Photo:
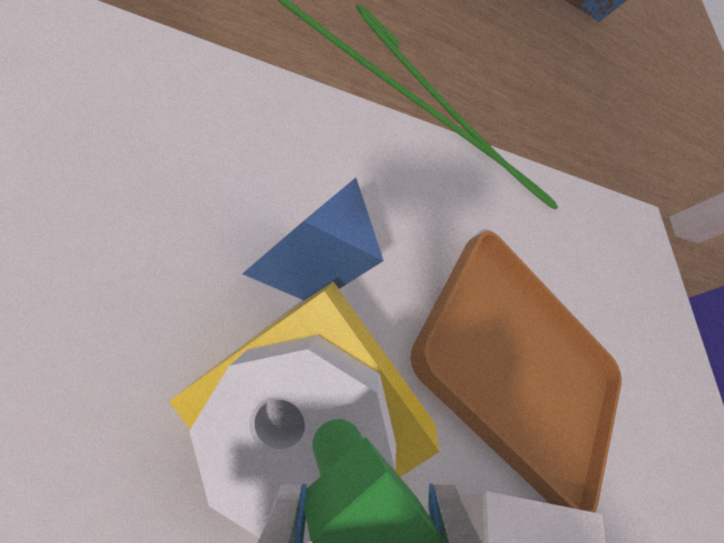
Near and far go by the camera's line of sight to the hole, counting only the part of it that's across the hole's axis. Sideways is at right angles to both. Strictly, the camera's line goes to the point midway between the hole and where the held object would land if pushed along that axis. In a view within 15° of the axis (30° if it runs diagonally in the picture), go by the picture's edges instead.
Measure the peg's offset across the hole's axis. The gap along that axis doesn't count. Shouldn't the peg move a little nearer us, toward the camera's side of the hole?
No

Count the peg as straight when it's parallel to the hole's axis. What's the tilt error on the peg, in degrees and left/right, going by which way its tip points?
12° left

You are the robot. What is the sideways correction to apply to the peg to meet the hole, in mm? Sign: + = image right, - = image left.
-18.7 mm

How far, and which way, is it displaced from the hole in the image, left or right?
18.7 mm right

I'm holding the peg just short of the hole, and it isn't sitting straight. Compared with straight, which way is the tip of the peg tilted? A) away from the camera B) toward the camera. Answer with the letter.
A
